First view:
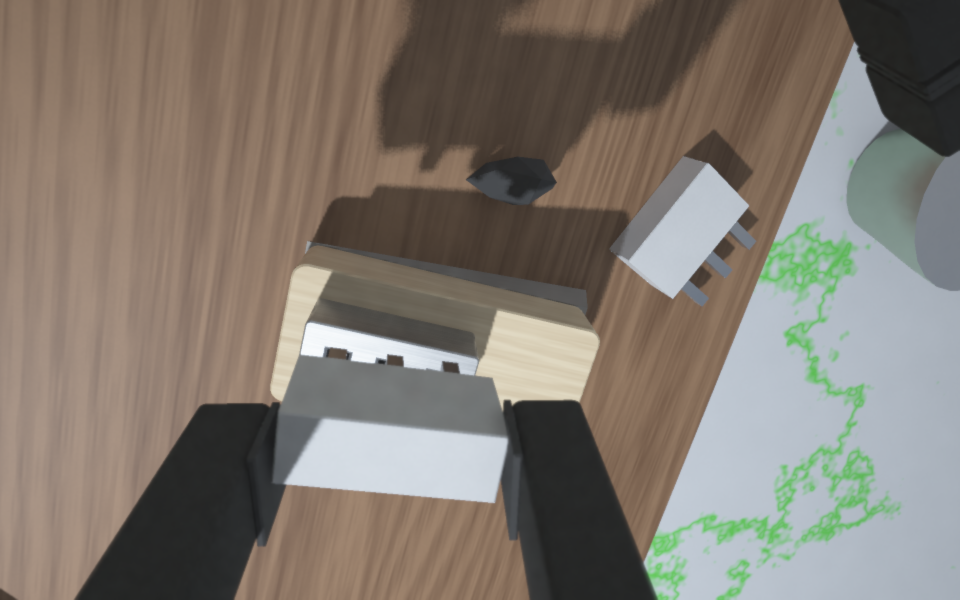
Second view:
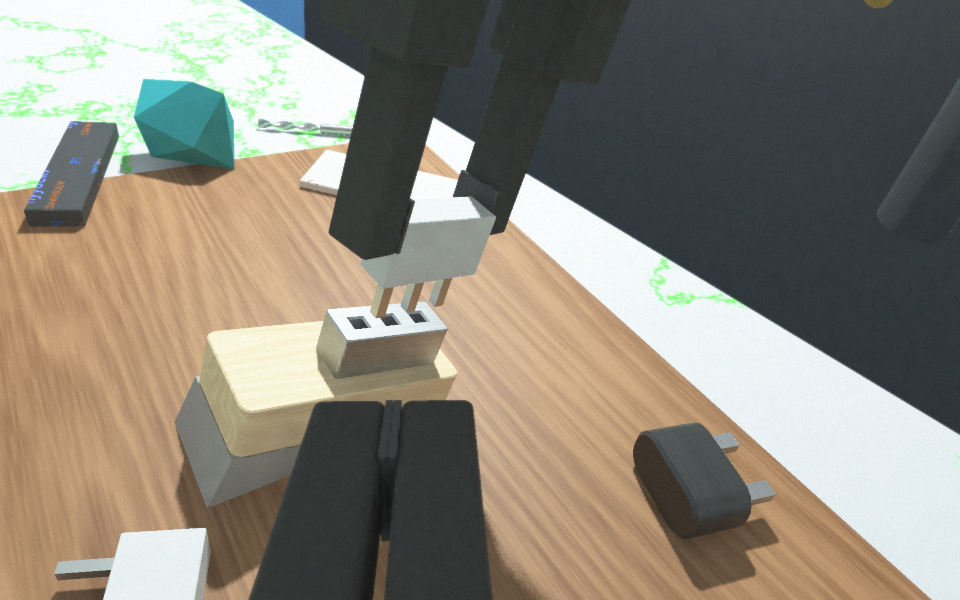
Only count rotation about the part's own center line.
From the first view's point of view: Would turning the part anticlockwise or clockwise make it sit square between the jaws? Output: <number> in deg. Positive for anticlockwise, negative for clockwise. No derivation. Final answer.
+9.4
